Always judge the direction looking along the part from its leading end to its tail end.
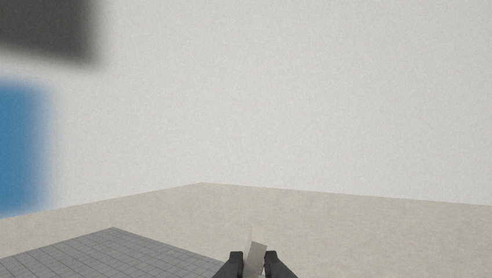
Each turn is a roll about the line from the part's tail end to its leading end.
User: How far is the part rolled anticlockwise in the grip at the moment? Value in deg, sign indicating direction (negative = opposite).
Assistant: +18.5
